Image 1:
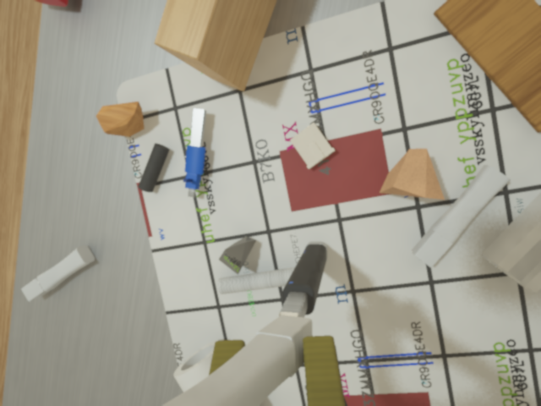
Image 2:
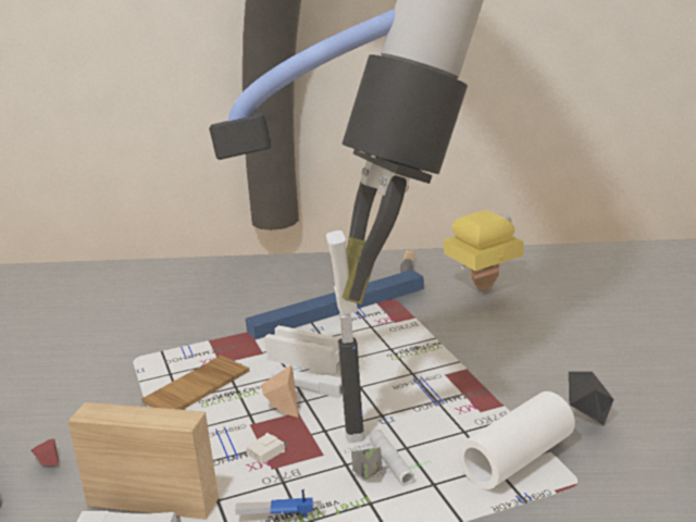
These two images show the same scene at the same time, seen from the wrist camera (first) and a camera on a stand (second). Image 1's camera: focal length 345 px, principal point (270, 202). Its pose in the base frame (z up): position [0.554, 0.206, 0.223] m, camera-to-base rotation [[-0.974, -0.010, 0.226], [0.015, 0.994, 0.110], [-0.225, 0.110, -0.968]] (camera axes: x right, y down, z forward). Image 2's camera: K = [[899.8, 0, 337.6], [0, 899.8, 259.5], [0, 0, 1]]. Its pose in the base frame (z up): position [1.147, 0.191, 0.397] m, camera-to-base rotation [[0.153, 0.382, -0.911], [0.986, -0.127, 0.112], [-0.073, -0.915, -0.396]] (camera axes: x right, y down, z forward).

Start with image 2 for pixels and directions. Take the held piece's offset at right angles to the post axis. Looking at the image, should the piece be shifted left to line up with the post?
Yes

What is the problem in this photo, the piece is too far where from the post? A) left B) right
B

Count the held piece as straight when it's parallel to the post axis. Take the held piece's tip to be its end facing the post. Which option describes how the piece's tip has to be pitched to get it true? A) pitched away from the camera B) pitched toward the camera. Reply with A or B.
B

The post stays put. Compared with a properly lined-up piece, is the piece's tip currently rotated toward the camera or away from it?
The tip is rotated 14° away from the camera.

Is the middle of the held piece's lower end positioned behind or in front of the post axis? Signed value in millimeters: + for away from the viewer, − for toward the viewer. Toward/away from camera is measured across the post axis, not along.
3

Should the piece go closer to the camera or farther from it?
Closer

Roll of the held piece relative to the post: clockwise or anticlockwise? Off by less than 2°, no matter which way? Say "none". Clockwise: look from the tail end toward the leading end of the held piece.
Anticlockwise

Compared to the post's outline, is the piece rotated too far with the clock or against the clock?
against
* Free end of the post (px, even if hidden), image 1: (289, 324)
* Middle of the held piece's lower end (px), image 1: (296, 333)
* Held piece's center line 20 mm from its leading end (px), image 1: (271, 356)
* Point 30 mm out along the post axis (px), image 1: (270, 372)
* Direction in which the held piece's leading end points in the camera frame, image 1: [0.45, -0.01, 0.90]
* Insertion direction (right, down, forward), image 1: [0.23, -0.11, 0.97]
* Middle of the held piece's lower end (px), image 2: (347, 308)
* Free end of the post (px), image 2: (345, 313)
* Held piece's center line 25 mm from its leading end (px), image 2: (343, 281)
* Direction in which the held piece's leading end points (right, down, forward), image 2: [0.13, 0.78, 0.61]
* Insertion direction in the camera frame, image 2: [0.07, 0.92, 0.40]
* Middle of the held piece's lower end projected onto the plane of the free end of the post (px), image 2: (347, 311)
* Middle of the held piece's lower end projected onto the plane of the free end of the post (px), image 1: (297, 330)

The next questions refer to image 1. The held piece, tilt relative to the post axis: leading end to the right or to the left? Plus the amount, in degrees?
Right, 15°

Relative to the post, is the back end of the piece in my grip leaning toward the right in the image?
No
